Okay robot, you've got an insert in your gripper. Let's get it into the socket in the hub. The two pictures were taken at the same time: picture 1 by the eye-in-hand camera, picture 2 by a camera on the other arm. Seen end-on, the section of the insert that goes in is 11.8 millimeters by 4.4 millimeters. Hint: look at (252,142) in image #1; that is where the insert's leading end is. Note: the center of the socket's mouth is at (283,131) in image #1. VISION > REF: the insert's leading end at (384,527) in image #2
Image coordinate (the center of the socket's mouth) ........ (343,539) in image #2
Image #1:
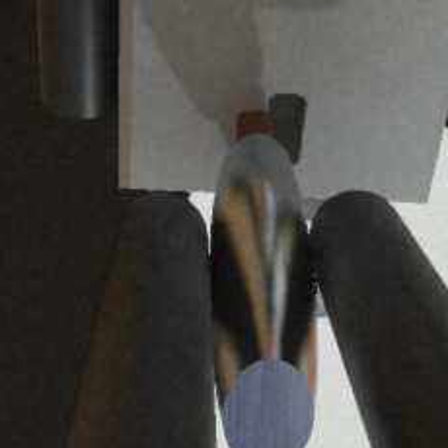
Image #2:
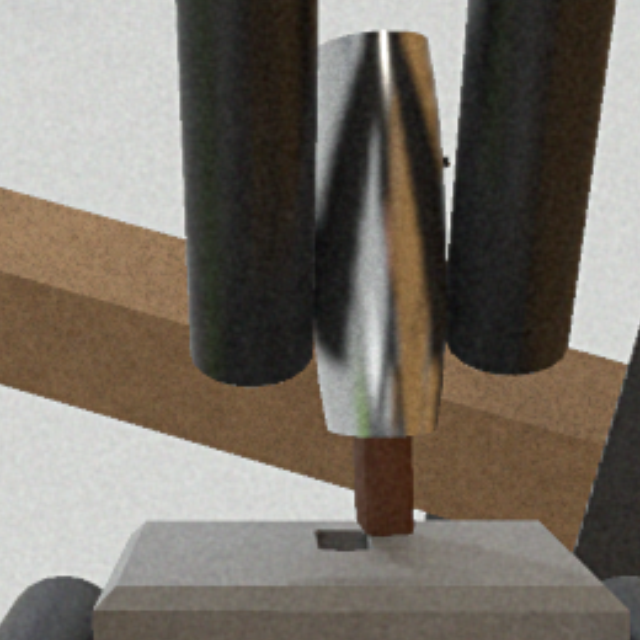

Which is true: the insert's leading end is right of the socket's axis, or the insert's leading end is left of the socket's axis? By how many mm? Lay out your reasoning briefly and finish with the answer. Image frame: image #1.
Leading end at (252,142), socket at (283,131)
Gap along the axis ≈ 0.9 mm
Pushed straight in, it lands at (252,138)
Its miss has a component of 31.0 px left
Scale that way ≈ 7.85 px/mm
Offset = 31.0 / 7.85 = 3.9 mm
So: 3.9 mm left
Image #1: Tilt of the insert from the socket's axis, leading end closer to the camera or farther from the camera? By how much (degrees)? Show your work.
Leading end at (252,142)
30 mm back along its center line: (263,324)
If it were straight, that would be at (253,322)
The difference has a component of 2.5 px farther from the camera
At about 5.82 px/mm, that's 2.5 / 5.82 = 0.4 mm
Its back end leans asin(0.4 / 30) = 1° that way, so its leading end points closer to the camera
So: 1 degree closer
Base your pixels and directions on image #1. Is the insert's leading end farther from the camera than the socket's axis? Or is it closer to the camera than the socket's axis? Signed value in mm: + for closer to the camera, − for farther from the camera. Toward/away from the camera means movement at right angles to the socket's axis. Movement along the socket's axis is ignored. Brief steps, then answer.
Image #1: leading end at (252,142), socket at (283,131)
Image #2: leading end at (384,527), socket at (343,539)
Let g be the gap along the axis, d the offset away from image #1's camera, and s the offset to the right in image #1
s ≈ -3.9 mm
In image #1 it looks 1.4 mm out along the axis: 0.66 g + 0.75 d + 0.01 s = 1.4
In image #2 it looks 1.1 mm out along the axis: 0.99 g + 0.16 d - 0.02 s = 1.1
Solving: g = 0.8 mm, d = 1.2 mm
So: -1.2
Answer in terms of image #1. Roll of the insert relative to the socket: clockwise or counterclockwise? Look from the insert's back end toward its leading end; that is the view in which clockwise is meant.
counterclockwise
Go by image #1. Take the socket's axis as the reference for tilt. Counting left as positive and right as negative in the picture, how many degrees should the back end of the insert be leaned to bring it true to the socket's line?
2°
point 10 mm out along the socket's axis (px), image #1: (285,185)
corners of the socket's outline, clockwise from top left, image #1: (269,93), (306,95), (297,166), (261,164)
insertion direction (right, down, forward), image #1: [0.05, -0.69, 0.72]
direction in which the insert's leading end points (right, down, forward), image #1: [0.02, -0.70, 0.72]
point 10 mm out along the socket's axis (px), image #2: (343,429)
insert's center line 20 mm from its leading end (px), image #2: (378,307)
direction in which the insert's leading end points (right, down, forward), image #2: [0.04, 0.98, 0.17]
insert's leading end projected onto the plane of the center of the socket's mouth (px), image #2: (384,536)
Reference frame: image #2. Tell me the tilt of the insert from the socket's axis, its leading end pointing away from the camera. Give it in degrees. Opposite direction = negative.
-1
